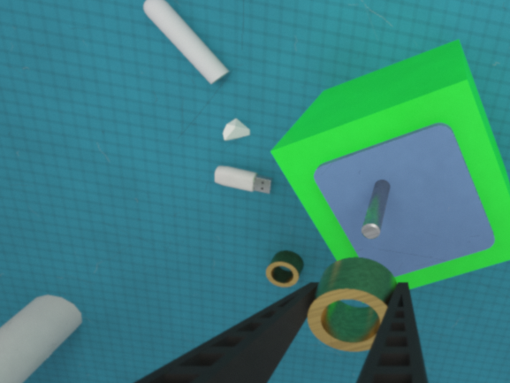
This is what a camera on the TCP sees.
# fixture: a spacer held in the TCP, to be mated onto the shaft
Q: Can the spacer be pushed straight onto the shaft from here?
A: Yes. It's lined up and straight, so guide it straight on.
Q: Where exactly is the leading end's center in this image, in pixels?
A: [359, 287]
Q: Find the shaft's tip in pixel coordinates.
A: [370, 232]
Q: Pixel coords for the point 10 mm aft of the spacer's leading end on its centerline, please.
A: [353, 310]
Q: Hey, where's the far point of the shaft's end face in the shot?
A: [369, 238]
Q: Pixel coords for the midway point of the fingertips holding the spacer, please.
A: [359, 288]
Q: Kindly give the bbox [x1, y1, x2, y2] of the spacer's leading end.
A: [320, 256, 397, 315]
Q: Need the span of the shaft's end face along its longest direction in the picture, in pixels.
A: 16
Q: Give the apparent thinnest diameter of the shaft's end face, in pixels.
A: 13
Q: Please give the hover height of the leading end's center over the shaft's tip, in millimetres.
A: 30.0
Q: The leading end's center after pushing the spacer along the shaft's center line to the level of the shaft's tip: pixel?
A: [372, 233]
